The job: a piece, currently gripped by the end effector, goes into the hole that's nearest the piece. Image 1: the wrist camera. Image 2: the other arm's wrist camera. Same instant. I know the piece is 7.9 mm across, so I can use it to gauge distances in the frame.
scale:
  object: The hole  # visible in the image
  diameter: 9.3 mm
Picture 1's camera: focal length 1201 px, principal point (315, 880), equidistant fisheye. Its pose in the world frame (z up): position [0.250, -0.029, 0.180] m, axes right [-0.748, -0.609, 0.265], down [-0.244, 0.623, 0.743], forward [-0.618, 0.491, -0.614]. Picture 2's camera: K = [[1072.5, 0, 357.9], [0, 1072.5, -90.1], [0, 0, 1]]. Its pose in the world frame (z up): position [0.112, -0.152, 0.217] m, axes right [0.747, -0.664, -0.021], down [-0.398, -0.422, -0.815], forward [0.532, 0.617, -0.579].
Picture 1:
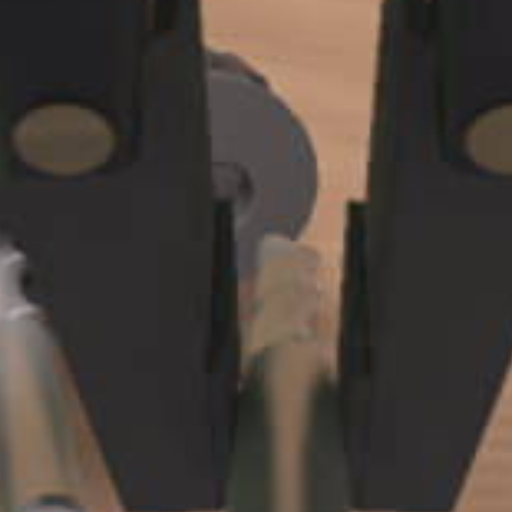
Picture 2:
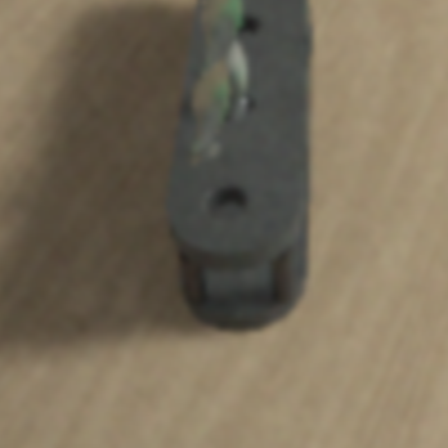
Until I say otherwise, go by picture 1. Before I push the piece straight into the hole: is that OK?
No. Tilt the piece's rear end 14° right and 8° toward the bottom of the picture, pivoting on its leading end. Move the piece 4.4 mm left and 1.8 mm toward the top of the picture. Then guide it straight in.
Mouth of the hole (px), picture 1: (219, 197)
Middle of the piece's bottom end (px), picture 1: (289, 254)
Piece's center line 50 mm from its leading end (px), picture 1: (288, 376)
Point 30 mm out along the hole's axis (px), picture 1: (272, 271)
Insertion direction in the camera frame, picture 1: [-0.27, -0.74, 0.61]
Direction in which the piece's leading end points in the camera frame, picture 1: [-0.02, -0.67, 0.74]
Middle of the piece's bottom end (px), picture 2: (202, 155)
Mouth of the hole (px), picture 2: (225, 201)
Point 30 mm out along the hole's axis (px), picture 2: (212, 109)
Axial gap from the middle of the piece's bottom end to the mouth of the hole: 20.3 mm
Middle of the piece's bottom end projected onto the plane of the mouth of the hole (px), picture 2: (212, 216)
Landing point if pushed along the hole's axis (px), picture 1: (252, 206)

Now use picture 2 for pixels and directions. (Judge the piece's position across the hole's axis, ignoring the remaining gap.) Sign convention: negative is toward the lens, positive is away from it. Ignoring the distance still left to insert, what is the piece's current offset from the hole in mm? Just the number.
-3.4
